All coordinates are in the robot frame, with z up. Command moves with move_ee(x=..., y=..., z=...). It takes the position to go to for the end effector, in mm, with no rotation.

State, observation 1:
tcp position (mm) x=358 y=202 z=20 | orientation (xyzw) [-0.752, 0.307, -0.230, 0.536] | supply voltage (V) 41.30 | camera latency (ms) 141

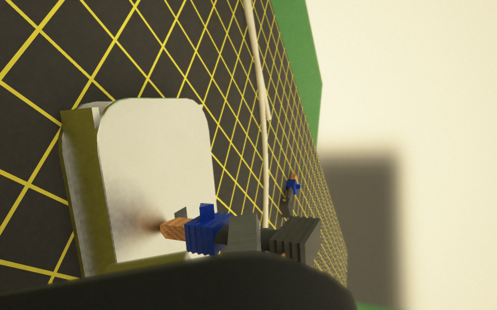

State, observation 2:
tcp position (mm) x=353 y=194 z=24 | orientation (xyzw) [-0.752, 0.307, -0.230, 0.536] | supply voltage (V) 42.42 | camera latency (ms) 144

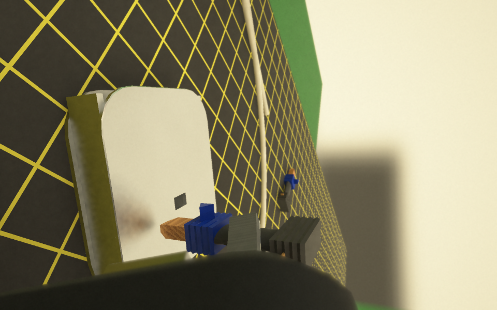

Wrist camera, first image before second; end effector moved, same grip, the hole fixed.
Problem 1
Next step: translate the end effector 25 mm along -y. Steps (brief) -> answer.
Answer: Now at x=353 y=194 z=24
Move by x=0 y=-25 z=0
x: 353 + 0 = 353
y: 194 - 25 = 169
z: 24 + 0 = 24
Answer: move_ee(x=353, y=169, z=24)
